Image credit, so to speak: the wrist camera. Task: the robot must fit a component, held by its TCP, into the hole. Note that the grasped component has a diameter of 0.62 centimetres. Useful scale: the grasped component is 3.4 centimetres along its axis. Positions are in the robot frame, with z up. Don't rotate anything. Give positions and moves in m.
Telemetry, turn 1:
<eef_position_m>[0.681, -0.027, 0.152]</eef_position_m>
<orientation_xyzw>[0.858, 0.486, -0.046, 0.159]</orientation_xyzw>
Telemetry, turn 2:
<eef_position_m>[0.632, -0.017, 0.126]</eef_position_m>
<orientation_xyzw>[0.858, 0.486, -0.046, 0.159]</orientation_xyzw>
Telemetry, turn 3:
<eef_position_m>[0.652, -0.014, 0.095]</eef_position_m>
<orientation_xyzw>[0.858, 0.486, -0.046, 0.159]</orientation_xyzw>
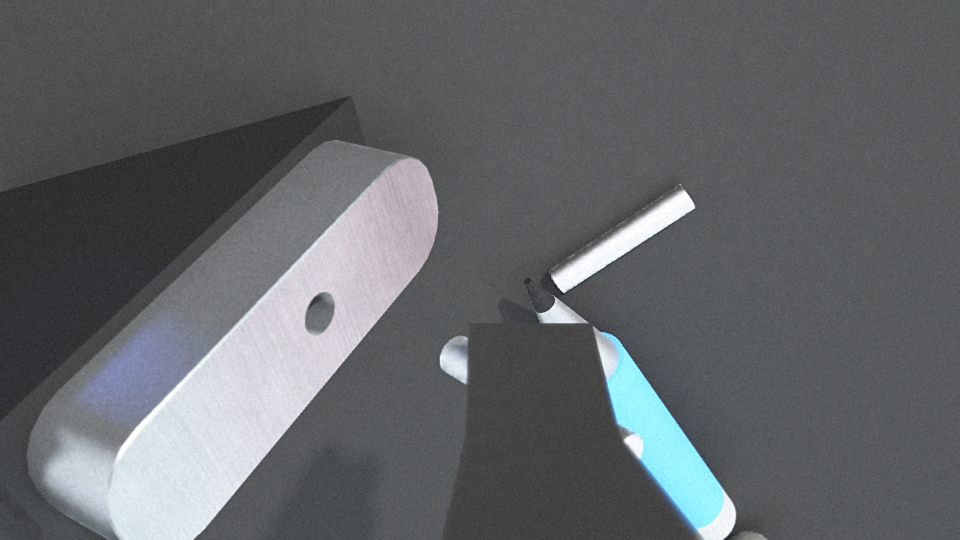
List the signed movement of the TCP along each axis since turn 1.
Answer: [-0.029, 0.013, -0.057]
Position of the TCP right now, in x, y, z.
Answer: [0.652, -0.014, 0.095]
